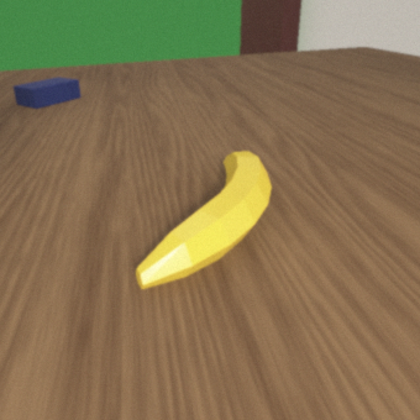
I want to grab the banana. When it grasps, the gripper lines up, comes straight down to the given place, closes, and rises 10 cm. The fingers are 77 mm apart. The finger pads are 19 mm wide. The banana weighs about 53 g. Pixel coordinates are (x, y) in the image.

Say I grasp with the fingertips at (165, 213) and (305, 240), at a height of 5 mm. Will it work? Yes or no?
Yes
